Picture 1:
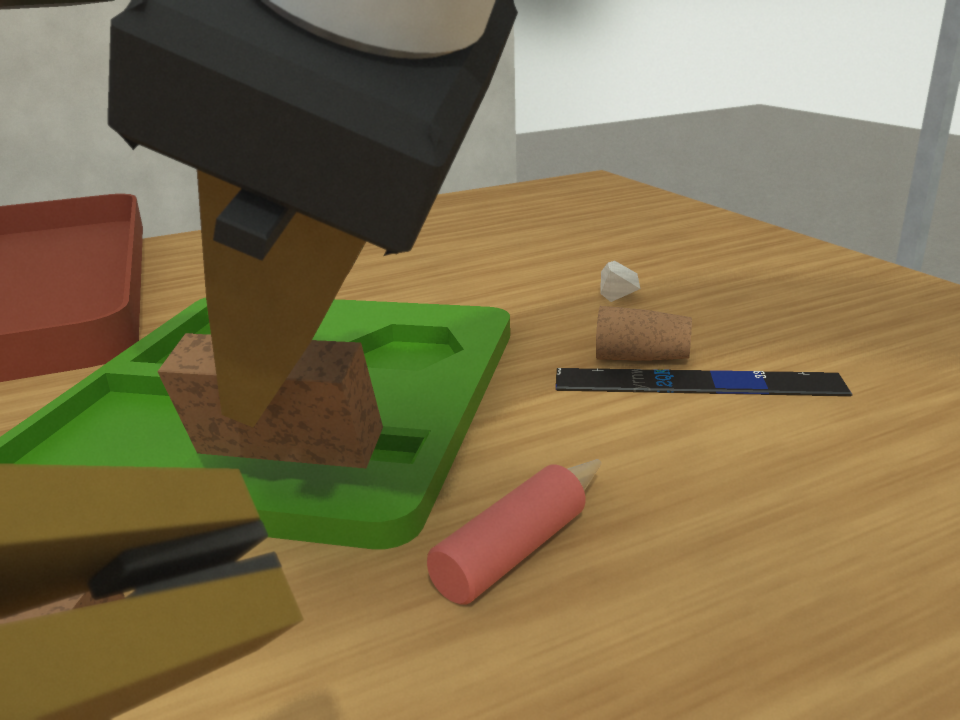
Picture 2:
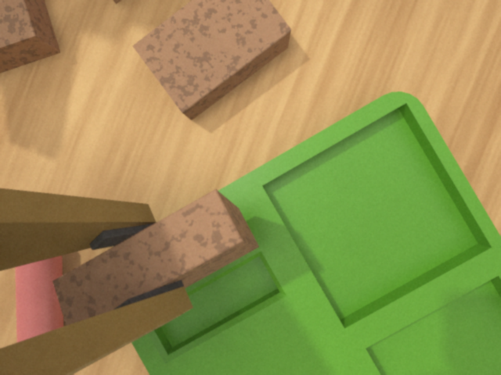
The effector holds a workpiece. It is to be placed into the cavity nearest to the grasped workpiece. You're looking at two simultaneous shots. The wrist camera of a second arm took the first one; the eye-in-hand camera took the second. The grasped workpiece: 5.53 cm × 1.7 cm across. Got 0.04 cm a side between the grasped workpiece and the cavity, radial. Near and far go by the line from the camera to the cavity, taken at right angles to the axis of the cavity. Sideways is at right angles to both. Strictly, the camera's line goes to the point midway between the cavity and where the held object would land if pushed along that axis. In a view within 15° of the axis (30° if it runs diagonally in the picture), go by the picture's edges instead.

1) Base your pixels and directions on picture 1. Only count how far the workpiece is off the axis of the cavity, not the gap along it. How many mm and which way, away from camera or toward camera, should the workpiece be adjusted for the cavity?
19.2 mm away from the camera.

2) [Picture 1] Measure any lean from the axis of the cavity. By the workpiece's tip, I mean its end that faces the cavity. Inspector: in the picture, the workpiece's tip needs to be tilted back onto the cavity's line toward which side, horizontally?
Left

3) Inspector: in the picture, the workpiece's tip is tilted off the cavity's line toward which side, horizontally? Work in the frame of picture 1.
Right

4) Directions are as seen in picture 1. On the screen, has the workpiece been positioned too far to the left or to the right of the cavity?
It has been positioned too far to the left.

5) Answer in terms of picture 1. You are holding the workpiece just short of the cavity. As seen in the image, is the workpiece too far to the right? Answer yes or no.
No

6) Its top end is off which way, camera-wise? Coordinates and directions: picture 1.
Toward the camera.

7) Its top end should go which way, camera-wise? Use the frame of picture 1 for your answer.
Away from the camera.
